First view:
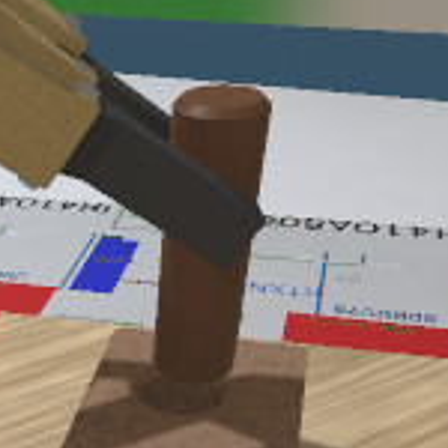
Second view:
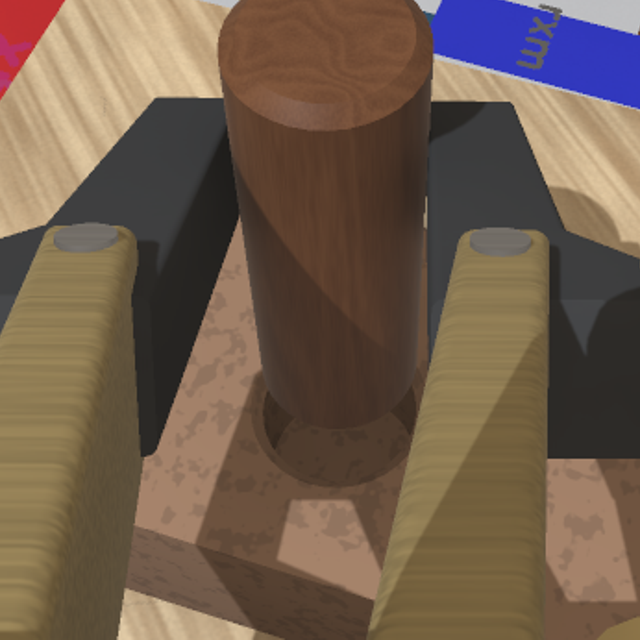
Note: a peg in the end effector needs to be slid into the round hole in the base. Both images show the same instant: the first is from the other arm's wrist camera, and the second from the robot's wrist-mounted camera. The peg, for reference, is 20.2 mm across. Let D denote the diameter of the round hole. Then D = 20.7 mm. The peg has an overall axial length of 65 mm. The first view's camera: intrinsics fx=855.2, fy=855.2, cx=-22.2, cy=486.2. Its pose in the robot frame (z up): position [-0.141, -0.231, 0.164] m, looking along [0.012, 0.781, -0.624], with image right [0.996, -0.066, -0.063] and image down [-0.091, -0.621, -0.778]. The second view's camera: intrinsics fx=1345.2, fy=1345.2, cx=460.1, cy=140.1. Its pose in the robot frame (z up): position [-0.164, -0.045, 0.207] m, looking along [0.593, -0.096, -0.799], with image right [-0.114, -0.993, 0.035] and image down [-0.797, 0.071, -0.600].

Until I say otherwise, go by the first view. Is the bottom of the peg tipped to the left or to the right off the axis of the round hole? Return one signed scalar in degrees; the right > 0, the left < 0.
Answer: 0

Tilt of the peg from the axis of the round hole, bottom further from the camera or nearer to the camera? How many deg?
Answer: further, 1°
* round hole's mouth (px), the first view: (180, 389)
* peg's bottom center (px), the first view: (192, 366)
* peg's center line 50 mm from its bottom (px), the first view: (214, 170)
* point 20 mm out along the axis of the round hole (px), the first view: (187, 320)
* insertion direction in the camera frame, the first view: [0.06, 0.78, 0.62]
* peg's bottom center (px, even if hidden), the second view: (339, 363)
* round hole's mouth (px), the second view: (339, 403)
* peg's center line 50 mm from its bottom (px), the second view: (330, 133)
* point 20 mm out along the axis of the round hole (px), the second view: (333, 331)
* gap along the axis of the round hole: 7 mm
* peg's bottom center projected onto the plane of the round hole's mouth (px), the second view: (341, 387)
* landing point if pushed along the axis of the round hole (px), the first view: (189, 389)

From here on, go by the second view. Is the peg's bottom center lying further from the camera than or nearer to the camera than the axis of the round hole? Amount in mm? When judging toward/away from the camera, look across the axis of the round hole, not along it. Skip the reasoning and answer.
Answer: further, 2 mm

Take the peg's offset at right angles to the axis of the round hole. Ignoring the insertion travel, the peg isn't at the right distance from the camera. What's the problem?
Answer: It's too far from the camera.

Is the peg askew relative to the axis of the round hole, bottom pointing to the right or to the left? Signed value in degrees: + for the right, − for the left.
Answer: -1
